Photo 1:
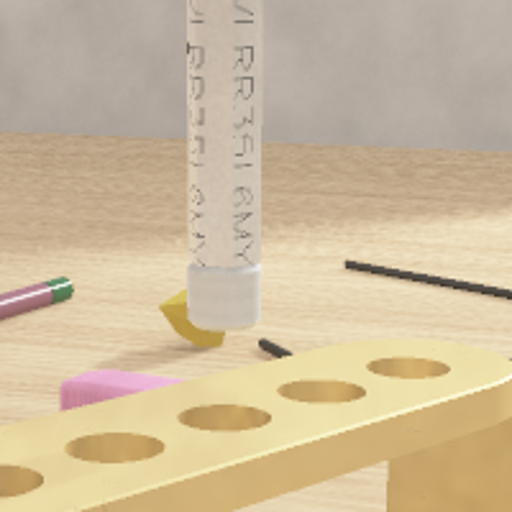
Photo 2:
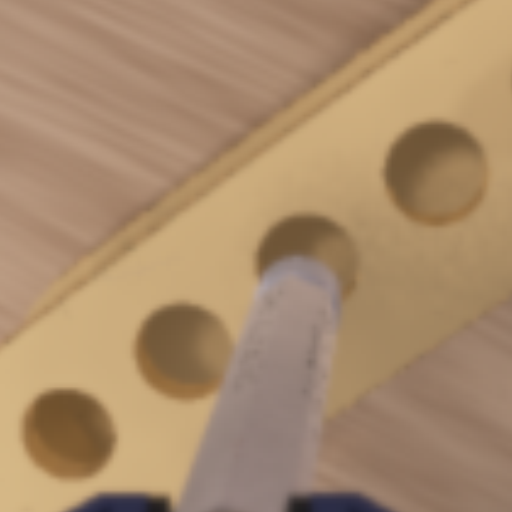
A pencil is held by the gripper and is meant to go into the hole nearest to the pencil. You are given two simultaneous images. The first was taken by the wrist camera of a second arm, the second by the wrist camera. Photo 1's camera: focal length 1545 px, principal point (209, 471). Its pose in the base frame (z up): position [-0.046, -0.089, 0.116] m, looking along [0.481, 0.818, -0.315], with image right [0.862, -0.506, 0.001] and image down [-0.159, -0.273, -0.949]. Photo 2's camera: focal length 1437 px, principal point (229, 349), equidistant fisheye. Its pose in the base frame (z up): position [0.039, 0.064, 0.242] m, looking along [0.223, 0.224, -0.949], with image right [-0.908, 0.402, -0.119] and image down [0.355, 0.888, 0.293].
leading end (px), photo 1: (224, 324)
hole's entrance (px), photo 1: (224, 417)
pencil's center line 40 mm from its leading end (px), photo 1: (224, 44)
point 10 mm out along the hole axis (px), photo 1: (224, 352)
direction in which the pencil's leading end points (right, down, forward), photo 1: [0.00, 0.95, 0.32]
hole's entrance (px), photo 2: (307, 265)
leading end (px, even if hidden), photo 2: (299, 296)
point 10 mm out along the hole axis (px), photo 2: (302, 283)
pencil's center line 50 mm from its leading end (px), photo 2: (264, 434)
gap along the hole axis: 14 mm
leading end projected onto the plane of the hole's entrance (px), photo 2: (307, 270)
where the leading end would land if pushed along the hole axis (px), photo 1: (224, 416)
